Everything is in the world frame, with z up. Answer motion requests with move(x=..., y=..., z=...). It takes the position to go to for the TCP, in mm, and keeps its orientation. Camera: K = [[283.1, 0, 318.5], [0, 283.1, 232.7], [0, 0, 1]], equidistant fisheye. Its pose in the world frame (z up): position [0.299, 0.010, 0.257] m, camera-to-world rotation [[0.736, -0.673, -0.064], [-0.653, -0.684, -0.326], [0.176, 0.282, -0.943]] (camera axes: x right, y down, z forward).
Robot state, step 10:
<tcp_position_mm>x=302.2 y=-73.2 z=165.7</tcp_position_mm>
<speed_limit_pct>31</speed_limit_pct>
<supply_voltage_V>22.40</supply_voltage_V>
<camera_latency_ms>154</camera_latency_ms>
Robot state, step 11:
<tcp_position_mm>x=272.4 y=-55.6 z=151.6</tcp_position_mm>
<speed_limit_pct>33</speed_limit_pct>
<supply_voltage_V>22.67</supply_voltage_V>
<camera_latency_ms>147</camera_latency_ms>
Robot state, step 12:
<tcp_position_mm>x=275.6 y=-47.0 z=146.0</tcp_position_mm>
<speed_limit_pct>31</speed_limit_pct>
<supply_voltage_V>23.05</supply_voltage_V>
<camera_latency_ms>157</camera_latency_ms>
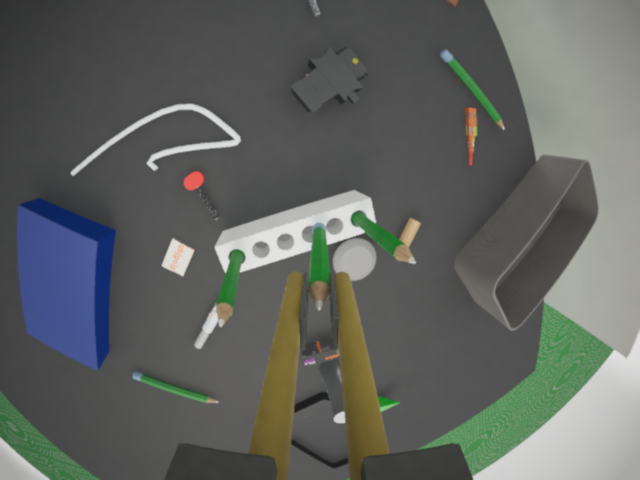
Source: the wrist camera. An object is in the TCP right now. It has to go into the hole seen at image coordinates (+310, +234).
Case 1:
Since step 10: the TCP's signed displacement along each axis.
x=-26.6 y=26.2 z=-19.7
